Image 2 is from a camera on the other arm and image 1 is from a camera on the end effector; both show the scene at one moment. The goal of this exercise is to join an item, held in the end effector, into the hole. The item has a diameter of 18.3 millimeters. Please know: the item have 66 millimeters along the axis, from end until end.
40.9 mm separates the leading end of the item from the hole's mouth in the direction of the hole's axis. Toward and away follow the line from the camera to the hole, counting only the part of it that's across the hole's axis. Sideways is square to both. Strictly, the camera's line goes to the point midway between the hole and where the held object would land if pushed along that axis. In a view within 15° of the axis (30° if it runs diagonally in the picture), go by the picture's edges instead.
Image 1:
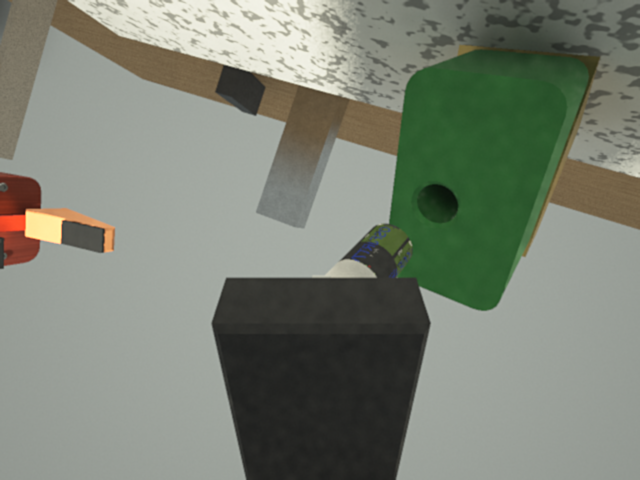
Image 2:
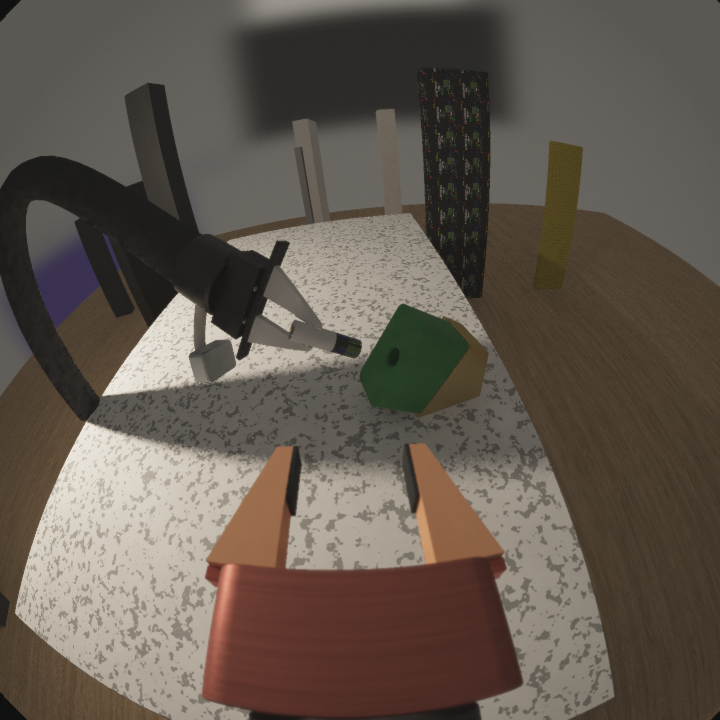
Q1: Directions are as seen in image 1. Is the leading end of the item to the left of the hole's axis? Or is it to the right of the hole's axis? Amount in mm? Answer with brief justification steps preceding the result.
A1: Tip at (389, 244), hole at (435, 205)
Gap along the axis ≈ 40.9 mm
Pushed straight in, it lands at (432, 202)
Its miss has a component of 4.2 px left
Scale that way ≈ 2.27 px/mm
Offset = 4.2 / 2.27 = 1.9 mm
=> left, 1.9 mm

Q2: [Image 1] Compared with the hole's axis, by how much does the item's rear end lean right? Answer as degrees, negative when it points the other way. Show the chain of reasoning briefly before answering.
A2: Tip at (389, 244)
20 mm back along its center line: (364, 273)
If it were straight, that would be at (362, 271)
The difference has a component of 2.9 px right
At about 2.98 px/mm, that's 2.9 / 2.98 = 1.0 mm
Its rear end leans asin(1.0 / 20) = 3° that way, so its tip points left
=> 3
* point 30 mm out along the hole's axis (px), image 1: (406, 235)
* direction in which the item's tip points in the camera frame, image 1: [0.54, -0.47, 0.69]
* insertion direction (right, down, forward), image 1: [0.58, -0.45, 0.67]
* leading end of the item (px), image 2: (357, 349)
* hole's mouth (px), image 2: (392, 356)
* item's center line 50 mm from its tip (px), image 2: (307, 334)
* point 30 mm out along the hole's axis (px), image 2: (367, 350)
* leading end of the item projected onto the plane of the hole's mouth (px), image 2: (392, 358)

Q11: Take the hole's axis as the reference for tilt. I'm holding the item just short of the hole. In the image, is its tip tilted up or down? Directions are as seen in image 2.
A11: Down

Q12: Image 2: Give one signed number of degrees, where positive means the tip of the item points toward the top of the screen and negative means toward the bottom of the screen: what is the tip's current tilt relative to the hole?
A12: -2
